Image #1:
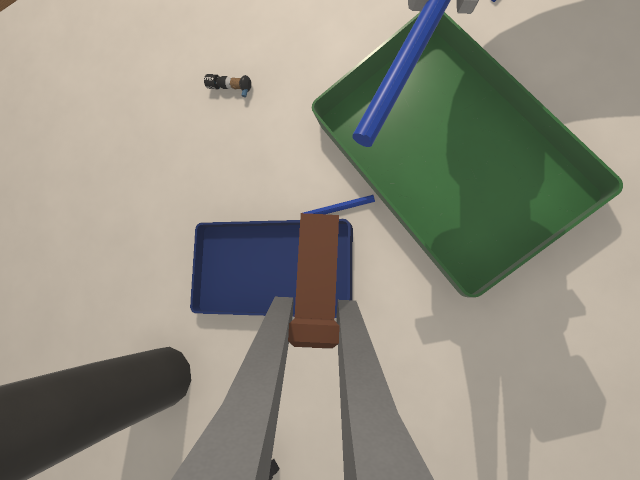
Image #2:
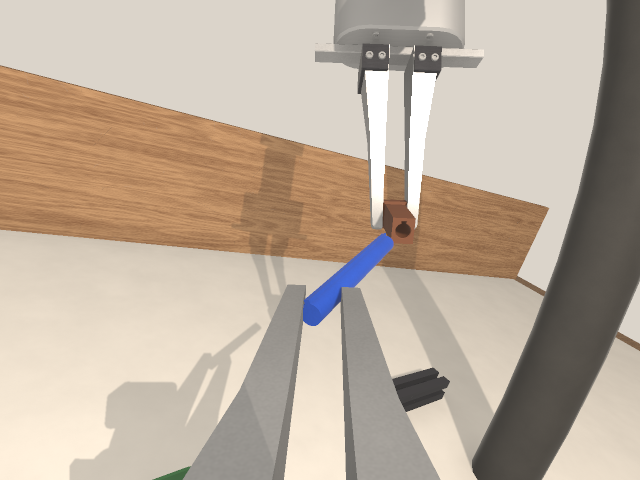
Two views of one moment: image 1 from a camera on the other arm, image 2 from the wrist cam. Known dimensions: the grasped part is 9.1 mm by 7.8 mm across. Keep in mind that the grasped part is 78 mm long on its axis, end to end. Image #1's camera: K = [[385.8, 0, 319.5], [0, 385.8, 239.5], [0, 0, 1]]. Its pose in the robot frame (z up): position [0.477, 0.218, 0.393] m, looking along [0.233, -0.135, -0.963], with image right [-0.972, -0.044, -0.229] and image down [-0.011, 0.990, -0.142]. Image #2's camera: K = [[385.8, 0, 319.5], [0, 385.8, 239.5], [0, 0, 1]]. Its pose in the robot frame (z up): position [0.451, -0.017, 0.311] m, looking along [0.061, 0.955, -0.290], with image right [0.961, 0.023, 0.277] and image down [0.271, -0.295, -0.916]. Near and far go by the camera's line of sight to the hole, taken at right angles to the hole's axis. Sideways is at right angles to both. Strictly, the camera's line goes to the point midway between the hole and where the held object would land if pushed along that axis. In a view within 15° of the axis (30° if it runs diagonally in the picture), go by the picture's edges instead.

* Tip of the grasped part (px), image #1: (362, 140)
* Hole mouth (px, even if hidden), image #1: (319, 218)
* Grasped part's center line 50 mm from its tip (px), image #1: (422, 30)
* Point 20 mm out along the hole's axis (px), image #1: (322, 163)
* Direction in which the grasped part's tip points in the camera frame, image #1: [-0.47, 0.87, -0.16]
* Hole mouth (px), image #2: (403, 231)
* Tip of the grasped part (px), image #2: (385, 243)
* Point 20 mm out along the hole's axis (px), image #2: (409, 242)
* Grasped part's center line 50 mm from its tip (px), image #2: (345, 281)
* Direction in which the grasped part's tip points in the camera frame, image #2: [0.45, -0.29, 0.84]
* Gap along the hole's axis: 28.6 mm
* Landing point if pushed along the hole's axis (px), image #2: (379, 226)
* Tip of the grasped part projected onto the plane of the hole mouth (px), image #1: (359, 219)
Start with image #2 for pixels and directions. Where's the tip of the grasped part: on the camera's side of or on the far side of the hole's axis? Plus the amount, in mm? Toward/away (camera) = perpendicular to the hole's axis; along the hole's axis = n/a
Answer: Camera's side, 8.5 mm
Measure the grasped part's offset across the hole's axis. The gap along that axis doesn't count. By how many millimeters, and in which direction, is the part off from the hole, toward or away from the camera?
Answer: 8.5 mm toward the camera
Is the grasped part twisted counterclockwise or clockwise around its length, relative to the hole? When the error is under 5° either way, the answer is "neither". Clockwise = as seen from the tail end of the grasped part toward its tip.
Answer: Counterclockwise
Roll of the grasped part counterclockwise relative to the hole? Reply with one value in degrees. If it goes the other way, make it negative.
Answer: 17.6
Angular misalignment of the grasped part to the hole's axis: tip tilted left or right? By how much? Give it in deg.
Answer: Right, 22.2°
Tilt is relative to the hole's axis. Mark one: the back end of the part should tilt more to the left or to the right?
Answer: right
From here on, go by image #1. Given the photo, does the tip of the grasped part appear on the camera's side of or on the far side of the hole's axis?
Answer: Camera's side
